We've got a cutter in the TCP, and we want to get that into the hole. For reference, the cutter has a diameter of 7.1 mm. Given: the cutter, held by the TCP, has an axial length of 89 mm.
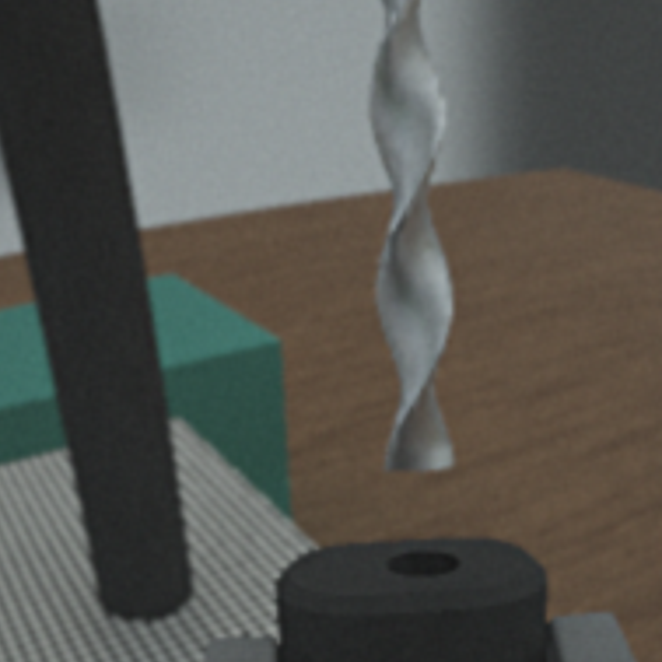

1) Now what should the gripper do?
It's lined up and straight, so push it straight in.
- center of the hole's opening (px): (423,563)
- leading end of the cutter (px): (419,466)
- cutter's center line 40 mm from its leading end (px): (404,51)
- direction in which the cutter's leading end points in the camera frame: [0.04, 0.98, 0.19]
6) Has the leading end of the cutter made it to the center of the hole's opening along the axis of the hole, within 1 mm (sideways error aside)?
no
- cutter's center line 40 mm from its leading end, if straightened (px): (403,51)
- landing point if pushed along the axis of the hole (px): (422,563)
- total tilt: 0°
